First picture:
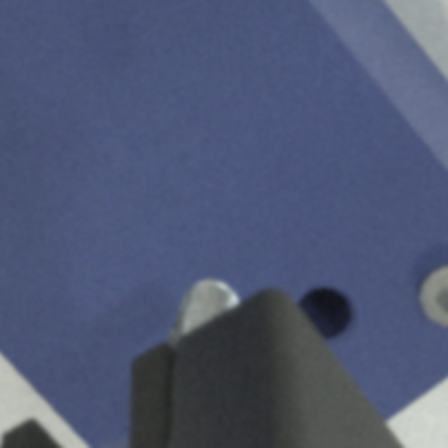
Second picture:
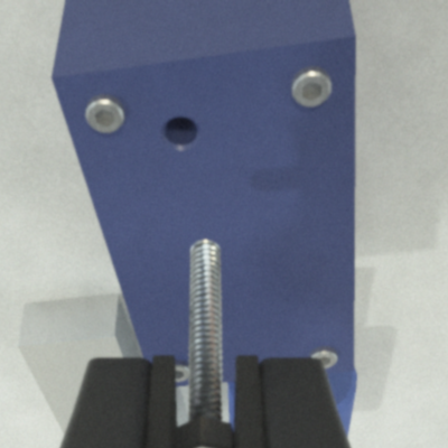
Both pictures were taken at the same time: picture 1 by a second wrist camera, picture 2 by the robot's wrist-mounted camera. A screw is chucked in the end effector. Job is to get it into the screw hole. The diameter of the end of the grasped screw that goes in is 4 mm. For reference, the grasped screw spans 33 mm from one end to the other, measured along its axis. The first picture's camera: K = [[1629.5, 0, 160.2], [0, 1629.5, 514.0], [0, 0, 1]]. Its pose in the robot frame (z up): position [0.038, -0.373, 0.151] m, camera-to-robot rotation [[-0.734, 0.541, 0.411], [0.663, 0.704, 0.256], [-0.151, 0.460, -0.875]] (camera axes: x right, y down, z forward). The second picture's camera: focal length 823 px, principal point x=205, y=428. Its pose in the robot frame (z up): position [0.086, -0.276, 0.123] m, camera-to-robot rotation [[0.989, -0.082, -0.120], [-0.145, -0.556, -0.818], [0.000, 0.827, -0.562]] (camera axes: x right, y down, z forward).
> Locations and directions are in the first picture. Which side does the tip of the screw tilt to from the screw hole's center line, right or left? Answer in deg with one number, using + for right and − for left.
0
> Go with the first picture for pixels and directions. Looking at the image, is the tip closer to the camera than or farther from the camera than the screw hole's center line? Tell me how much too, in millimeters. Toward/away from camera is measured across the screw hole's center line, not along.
closer, 3.5 mm
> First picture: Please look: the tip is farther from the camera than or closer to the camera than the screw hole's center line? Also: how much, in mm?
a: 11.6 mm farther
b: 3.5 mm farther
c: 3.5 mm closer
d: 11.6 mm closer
c
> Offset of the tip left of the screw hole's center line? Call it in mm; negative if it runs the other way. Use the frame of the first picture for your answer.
8.2
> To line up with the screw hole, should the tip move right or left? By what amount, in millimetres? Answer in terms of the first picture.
right, 8.2 mm
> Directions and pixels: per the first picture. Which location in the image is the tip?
x=211, y=305
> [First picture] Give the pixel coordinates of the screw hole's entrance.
x=323, y=315
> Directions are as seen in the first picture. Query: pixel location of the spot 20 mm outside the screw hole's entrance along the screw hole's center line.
x=304, y=420
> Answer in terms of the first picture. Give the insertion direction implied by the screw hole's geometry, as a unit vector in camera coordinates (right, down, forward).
[0.15, -0.46, 0.87]
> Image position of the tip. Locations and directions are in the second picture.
x=205, y=249
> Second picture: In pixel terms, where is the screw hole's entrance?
x=180, y=133
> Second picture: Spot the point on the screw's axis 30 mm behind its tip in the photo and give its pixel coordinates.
x=205, y=441
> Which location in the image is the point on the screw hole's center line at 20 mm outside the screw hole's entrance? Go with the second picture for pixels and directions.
x=178, y=240
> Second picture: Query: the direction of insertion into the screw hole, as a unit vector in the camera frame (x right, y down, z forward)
[0.00, -0.83, 0.56]
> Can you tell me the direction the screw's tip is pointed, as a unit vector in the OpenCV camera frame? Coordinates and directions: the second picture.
[0.00, -0.83, 0.56]
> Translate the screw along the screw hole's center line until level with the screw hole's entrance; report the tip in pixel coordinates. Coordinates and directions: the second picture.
x=205, y=185
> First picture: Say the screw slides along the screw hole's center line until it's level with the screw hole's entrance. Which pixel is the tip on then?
x=231, y=247
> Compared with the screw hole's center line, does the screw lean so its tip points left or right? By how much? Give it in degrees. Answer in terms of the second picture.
0°
